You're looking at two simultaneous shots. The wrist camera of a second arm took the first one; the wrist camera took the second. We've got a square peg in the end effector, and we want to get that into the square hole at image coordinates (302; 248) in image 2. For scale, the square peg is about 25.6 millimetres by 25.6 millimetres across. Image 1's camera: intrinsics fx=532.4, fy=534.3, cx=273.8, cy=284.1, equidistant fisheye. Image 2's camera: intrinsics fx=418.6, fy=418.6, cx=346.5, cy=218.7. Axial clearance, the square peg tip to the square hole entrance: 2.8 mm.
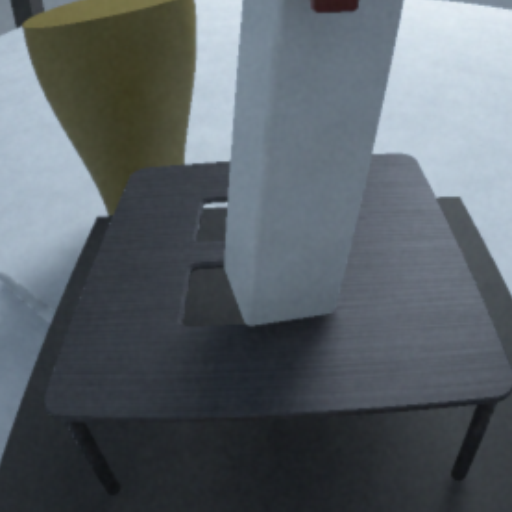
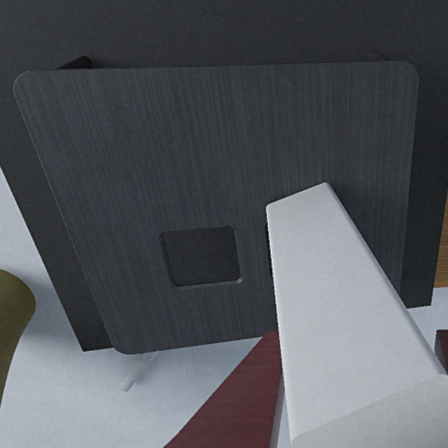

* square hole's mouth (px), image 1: (230, 290)
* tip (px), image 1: (278, 287)
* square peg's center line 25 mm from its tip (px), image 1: (289, 211)
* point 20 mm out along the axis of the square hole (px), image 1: (222, 232)
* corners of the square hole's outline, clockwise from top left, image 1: (190, 264), (275, 259), (277, 320), (180, 324)
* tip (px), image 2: (308, 222)
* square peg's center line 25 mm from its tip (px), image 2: (318, 249)
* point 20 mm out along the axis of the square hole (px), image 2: (307, 279)
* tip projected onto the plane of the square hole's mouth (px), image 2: (307, 219)
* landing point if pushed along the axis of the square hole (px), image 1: (278, 294)
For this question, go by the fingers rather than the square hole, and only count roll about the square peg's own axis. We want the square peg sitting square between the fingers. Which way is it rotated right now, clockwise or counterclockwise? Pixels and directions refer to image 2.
Right now it's rotated counterclockwise, by 18°.
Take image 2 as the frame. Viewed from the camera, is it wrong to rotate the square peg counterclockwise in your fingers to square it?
Yes
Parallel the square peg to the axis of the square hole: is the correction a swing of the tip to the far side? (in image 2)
no
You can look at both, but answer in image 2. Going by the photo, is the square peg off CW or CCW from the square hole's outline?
It's off 17° CCW.
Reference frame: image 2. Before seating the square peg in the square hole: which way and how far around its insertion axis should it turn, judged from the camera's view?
clockwise 17°
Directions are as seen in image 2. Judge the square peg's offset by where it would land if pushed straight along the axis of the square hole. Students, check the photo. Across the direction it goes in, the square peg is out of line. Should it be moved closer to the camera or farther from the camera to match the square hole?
Farther
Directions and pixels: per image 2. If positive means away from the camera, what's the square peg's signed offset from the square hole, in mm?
-13.3 mm
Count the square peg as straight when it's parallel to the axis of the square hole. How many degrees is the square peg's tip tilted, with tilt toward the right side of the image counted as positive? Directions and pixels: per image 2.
-2°
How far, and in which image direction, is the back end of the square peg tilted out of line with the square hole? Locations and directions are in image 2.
2° to the right
